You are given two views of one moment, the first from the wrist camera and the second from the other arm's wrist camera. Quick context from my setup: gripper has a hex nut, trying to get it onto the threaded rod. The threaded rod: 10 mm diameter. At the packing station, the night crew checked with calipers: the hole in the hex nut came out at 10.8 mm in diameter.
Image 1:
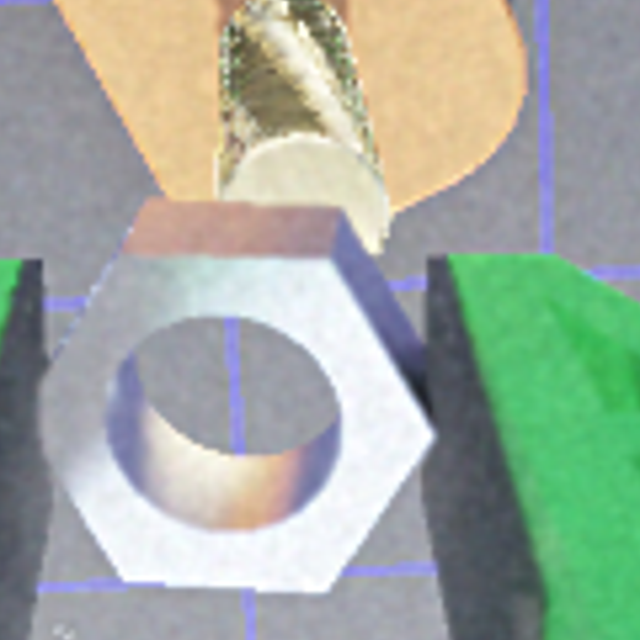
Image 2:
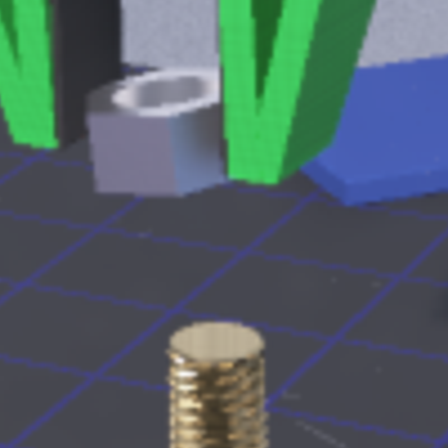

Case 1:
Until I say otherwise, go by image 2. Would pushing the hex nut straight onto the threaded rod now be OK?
No. Tilt the hex nut's back end 6 degrees right and 3 degrees closer to the camera, pivoting on its leading end. Shift the hex nut 4 mm right and 1 mm closer to the camera. Then guide it straight on.
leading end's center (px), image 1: (244, 356)
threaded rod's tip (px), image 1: (303, 216)
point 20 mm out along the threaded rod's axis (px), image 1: (318, 347)
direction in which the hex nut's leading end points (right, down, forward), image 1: [0.14, -0.29, 0.95]
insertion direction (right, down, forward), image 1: [0.02, -0.29, 0.96]
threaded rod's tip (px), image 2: (216, 340)
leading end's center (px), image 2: (176, 171)
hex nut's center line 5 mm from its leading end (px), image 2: (170, 124)
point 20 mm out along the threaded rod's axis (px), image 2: (212, 158)
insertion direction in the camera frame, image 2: [0.06, 0.95, 0.30]
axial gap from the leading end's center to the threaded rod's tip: 18 mm
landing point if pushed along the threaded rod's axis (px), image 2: (181, 337)
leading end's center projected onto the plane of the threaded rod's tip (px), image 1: (241, 235)

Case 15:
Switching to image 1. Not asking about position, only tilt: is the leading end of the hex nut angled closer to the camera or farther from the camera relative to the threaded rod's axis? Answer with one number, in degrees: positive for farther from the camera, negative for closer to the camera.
+1
